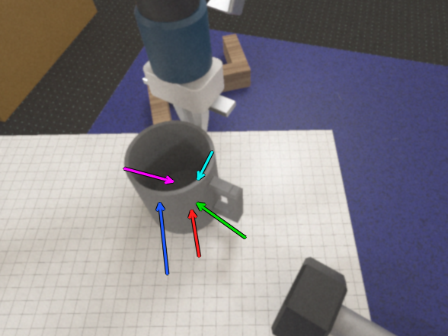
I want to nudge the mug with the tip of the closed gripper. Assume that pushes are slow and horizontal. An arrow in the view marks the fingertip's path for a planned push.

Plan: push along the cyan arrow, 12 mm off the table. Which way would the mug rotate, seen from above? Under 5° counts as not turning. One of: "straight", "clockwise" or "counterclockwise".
straight
